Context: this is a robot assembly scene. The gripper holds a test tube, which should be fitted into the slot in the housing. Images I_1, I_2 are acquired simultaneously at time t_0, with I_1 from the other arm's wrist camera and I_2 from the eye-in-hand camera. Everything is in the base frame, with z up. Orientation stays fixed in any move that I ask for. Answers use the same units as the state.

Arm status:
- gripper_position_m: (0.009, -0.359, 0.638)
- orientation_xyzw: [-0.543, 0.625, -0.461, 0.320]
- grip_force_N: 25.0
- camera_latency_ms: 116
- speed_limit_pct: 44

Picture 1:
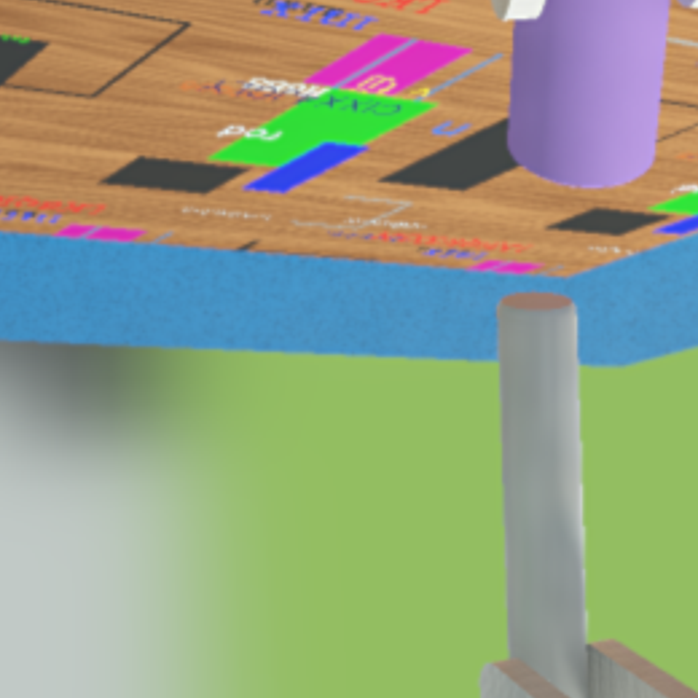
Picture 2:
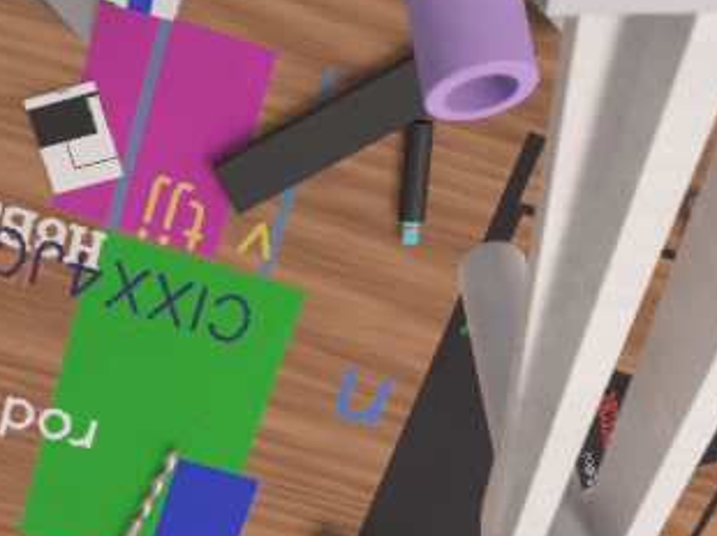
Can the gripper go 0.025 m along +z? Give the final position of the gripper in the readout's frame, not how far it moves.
(0.009, -0.359, 0.663)
